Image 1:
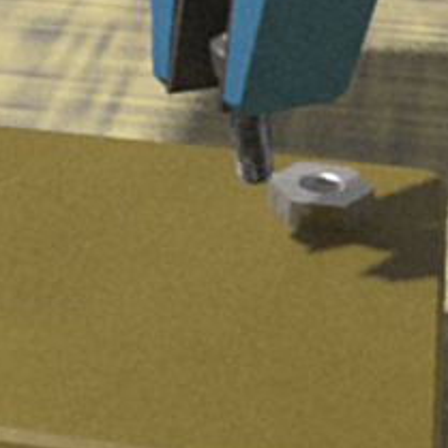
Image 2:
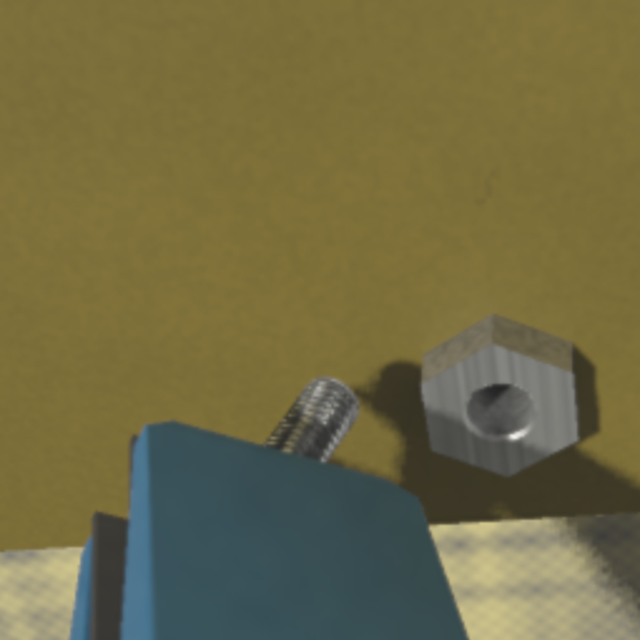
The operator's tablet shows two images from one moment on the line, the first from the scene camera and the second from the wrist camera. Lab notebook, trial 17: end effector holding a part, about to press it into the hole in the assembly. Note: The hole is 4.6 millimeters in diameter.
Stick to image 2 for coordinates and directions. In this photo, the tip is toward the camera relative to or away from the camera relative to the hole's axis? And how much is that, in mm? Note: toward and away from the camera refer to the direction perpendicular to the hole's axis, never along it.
Toward, 4.3 mm
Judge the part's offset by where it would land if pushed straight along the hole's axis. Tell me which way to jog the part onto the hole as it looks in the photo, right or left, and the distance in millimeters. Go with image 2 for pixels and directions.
Right, 11.2 millimeters
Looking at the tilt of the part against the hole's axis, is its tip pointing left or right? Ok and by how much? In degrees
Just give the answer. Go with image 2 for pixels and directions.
Right, 19 degrees
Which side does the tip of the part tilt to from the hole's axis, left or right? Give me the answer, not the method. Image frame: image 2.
Right
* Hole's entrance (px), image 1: (321, 183)
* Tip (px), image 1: (255, 173)
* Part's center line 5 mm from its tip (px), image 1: (251, 138)
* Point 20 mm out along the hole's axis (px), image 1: (331, 16)
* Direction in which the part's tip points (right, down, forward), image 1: [0.16, 0.81, 0.56]
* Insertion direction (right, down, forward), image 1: [-0.01, 0.95, 0.30]
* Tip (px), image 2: (333, 400)
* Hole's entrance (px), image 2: (500, 412)
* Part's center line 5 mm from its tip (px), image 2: (300, 445)
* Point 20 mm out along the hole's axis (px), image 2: (491, 626)
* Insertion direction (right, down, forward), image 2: [0.10, -0.76, 0.64]
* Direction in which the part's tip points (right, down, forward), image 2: [0.42, -0.67, 0.61]
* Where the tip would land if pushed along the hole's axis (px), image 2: (340, 350)
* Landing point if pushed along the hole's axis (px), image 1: (253, 217)
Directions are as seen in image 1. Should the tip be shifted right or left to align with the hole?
Right
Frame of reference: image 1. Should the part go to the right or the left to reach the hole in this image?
The right
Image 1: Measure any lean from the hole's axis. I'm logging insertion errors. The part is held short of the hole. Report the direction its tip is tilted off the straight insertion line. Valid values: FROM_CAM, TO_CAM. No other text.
FROM_CAM
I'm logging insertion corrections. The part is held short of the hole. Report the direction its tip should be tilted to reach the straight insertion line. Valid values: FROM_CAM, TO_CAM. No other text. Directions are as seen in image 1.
TO_CAM
